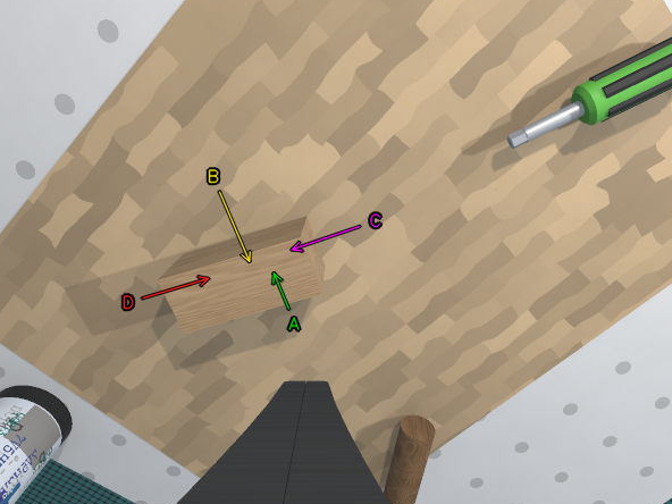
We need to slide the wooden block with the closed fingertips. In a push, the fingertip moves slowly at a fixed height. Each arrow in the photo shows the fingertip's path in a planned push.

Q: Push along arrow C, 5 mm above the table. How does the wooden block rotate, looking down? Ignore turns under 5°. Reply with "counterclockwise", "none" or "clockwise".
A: none
